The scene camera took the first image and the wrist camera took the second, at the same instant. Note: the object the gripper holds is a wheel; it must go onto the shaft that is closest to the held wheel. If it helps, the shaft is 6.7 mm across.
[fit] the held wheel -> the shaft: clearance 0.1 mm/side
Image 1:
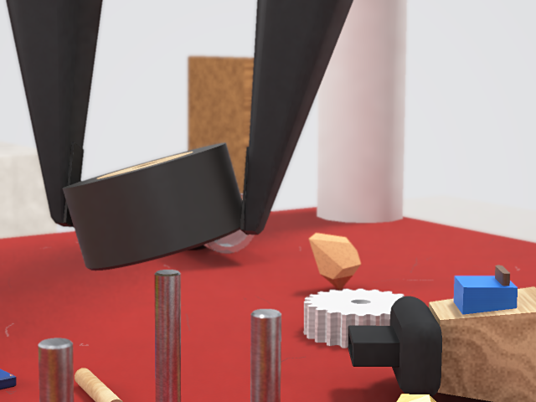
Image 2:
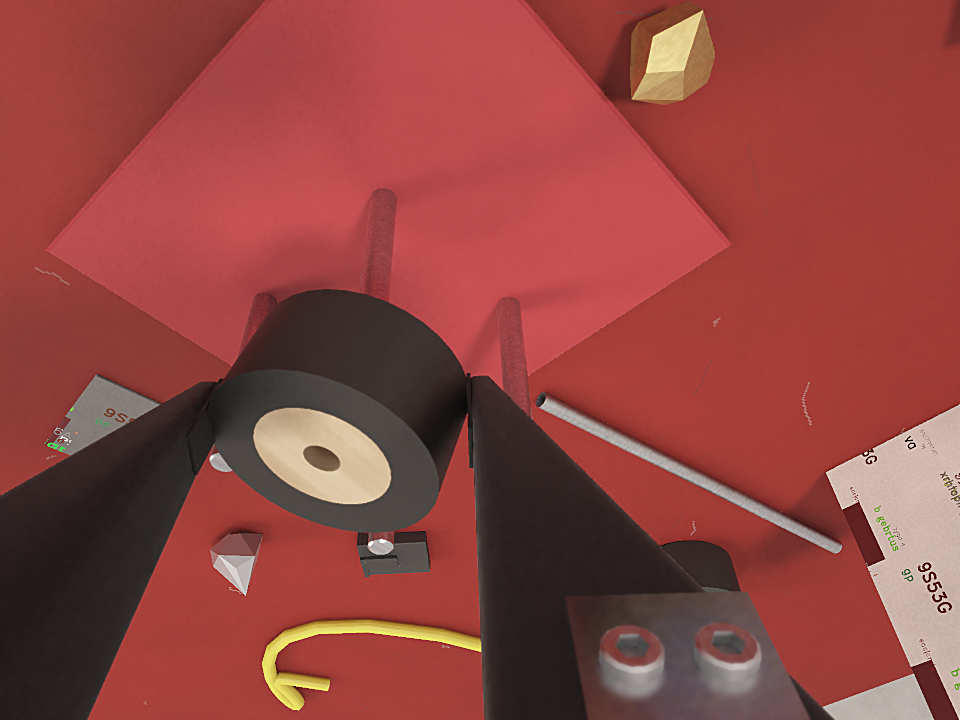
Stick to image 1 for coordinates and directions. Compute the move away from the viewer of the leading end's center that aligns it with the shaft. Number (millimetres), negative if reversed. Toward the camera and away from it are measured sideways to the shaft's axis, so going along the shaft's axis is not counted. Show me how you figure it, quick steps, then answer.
Image 1: leading end at (168, 245), shaft at (167, 271)
Image 2: leading end at (364, 374), shaft at (368, 356)
Let g be the gap along the axis, d the offset away from image 1's camera, and s the offset to the right in image 1
s ≈ 0.2 mm
In image 1 it looks 6.6 mm out along the axis: 0.98 g + 0.21 d = 6.6
In image 2 it looks 3.6 mm out along the axis: 0.69 g - 0.66 d - 0.31 s = 3.6
Solving: g = 6.5 mm, d = 1.2 mm
=> -1.2
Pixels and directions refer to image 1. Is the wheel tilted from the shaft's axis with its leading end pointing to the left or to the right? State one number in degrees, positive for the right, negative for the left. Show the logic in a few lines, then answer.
Leading end at (168, 245)
20 mm back along its center line: (146, 170)
If it were straight, that would be at (167, 167)
The difference has a component of 21.3 px to the left
At about 3.98 px/mm, that's 21.3 / 3.98 = 5.4 mm
Its rear end leans asin(5.4 / 20) = 16° that way, so its leading end points to the right
=> 16
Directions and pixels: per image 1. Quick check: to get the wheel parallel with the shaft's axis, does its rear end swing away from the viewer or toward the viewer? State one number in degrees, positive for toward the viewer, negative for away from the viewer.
4
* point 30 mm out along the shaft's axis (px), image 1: (166, 154)
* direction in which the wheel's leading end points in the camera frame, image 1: [0.26, 0.96, 0.10]
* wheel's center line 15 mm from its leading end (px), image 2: (335, 431)
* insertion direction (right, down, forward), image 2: [-0.03, -0.69, 0.73]
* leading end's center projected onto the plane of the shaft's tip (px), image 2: (366, 351)
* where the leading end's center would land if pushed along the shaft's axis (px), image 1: (168, 270)
